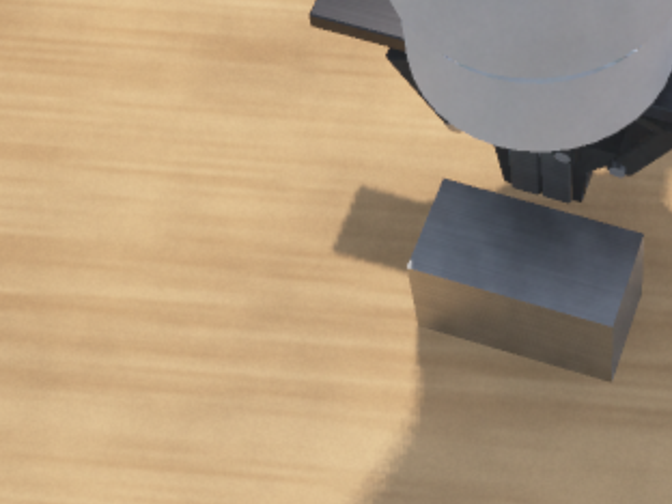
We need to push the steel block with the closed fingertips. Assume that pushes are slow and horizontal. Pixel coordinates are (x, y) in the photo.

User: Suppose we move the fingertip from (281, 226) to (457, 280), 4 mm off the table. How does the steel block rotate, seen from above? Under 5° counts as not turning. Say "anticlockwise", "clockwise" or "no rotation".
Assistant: no rotation
